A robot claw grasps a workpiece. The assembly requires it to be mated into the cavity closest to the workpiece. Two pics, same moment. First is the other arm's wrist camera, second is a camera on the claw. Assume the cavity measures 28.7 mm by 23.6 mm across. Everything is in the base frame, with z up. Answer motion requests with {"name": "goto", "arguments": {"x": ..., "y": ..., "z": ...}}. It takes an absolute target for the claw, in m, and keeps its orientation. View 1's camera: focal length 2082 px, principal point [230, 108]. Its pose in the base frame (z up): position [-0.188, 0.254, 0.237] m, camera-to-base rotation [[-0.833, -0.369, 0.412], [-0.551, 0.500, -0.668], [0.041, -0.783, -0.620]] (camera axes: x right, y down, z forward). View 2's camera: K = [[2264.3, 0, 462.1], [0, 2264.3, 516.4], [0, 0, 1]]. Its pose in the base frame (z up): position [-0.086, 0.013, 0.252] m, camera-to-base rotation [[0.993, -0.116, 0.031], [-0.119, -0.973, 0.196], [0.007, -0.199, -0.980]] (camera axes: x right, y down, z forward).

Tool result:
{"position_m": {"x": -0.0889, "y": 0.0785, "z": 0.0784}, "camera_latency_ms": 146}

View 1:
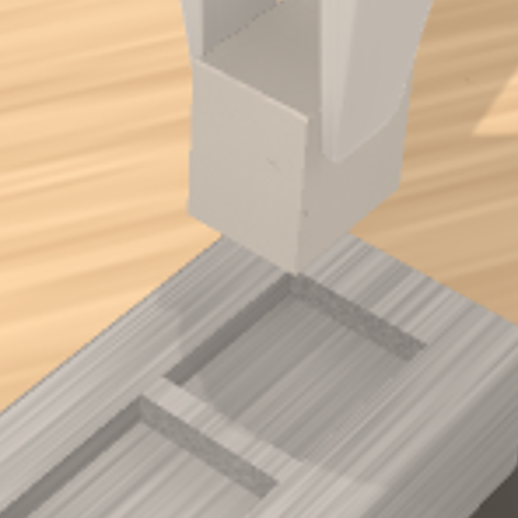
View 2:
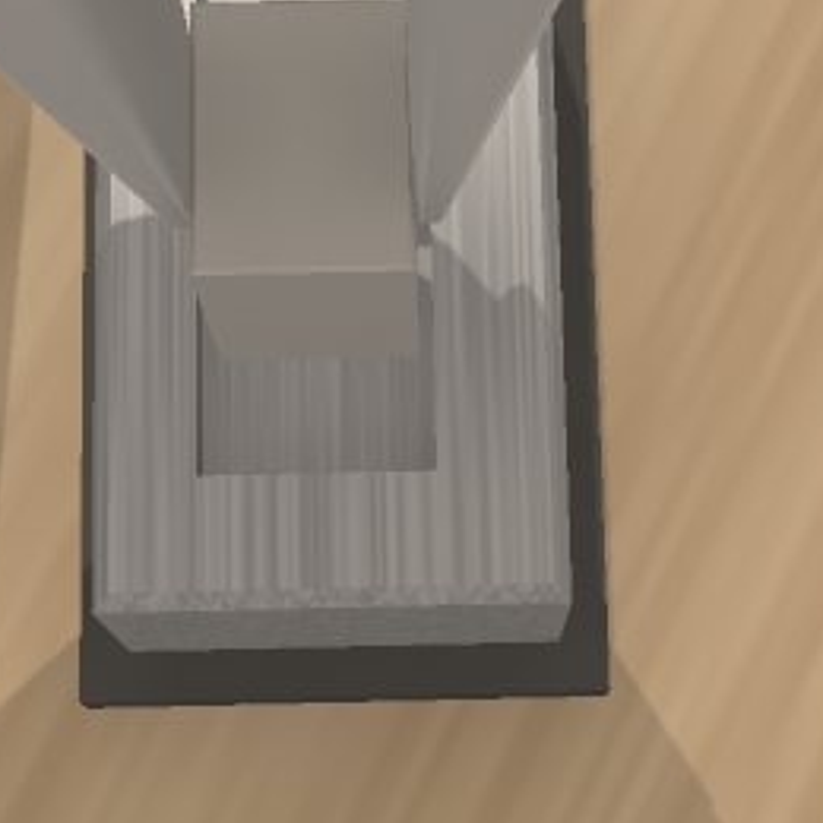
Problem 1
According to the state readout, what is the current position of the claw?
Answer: {"x": -0.0889, "y": 0.0785, "z": 0.0784}

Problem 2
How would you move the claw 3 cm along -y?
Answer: {"name": "goto", "arguments": {"x": -0.0889, "y": 0.0485, "z": 0.0784}}

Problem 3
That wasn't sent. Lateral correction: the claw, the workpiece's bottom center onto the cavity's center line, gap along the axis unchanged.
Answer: {"name": "goto", "arguments": {"x": -0.0909, "y": 0.0780, "z": 0.0784}}
